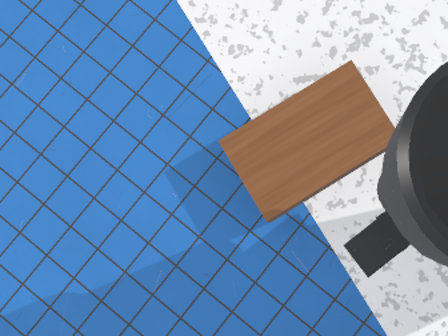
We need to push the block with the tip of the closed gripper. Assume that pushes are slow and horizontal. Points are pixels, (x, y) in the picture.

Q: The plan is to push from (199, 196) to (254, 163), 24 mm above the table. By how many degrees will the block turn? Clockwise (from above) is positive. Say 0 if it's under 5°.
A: 0
